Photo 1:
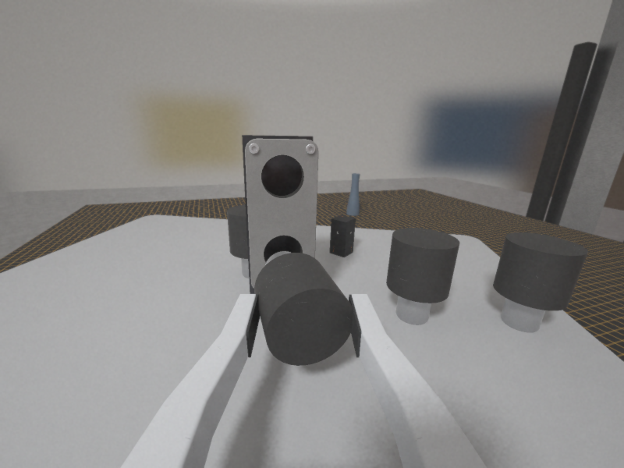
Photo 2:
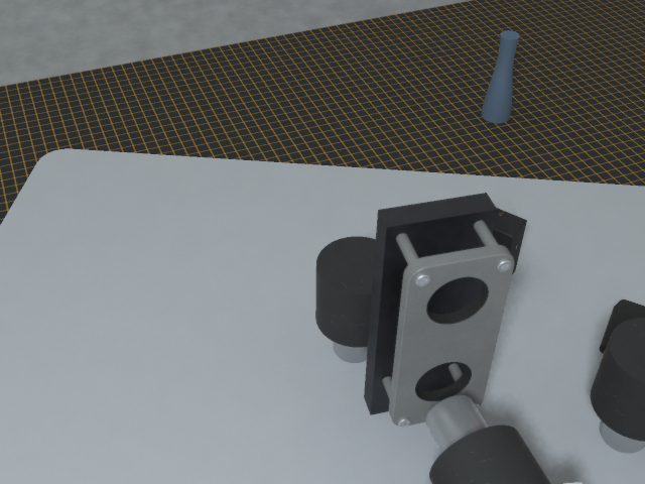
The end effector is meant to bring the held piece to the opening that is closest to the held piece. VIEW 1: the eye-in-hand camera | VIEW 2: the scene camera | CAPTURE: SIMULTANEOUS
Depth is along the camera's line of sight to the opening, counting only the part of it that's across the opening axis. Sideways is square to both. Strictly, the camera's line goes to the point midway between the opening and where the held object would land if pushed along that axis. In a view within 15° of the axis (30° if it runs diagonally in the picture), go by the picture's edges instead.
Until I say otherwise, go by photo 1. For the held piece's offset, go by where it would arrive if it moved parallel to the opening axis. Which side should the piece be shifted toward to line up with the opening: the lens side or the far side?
the lens side

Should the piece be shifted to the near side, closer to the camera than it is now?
Yes

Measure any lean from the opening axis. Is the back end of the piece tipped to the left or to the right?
right

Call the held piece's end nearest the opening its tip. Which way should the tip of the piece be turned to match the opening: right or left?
Right

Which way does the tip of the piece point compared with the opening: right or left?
Left

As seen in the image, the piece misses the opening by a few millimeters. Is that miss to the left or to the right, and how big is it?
To the left, 3.2 mm

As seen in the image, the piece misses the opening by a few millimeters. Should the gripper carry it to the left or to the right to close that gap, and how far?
To the right, 3.2 mm

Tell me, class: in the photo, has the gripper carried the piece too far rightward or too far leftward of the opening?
It has carried it too far leftward.

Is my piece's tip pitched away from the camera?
No.

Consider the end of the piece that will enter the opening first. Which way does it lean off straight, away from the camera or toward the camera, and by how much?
Toward the camera, 3°

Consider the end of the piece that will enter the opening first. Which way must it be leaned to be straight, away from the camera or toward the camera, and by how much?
Away from the camera, 3°
